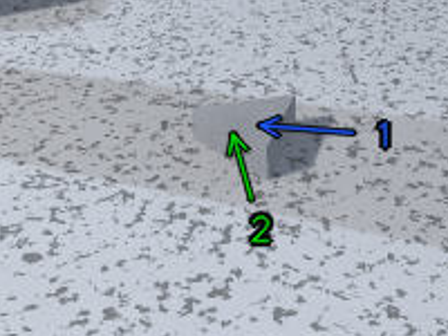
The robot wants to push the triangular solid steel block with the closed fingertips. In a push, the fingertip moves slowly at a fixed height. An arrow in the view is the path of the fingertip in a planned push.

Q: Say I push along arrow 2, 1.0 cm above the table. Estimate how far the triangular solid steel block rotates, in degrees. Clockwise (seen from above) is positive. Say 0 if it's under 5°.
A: 0
